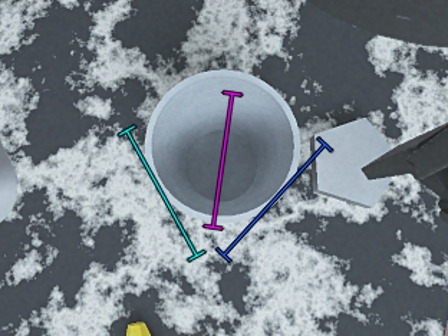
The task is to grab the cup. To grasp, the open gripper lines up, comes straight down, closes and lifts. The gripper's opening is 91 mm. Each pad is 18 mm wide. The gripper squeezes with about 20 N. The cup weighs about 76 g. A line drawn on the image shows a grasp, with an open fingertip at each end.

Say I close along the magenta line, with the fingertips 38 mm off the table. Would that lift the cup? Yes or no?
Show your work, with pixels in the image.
Open fingertips: (213, 227) and (232, 93)
Way in: clear.
The fingers overlap it by 56 mm from their tips.
Width at the pads: 85 mm
Once gripped, the pads press on it head-on.
Weight: about 76 g
Center of mass: (221, 157), 1 mm horizontally from the middle of where it's gripped
The pads can hold that.
Answer: Yes
